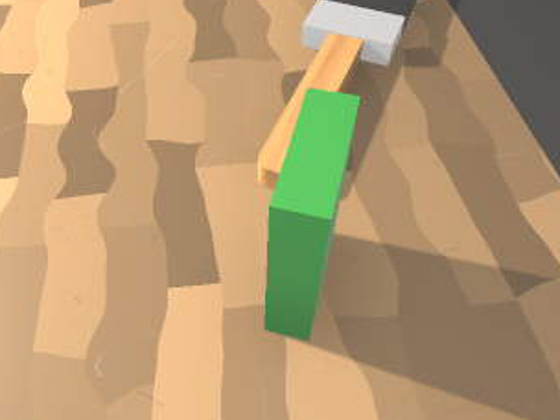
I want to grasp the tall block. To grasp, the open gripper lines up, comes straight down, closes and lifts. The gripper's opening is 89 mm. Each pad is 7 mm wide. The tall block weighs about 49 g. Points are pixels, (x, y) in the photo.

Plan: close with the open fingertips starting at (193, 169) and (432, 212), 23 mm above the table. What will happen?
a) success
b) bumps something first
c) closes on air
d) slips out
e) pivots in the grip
a
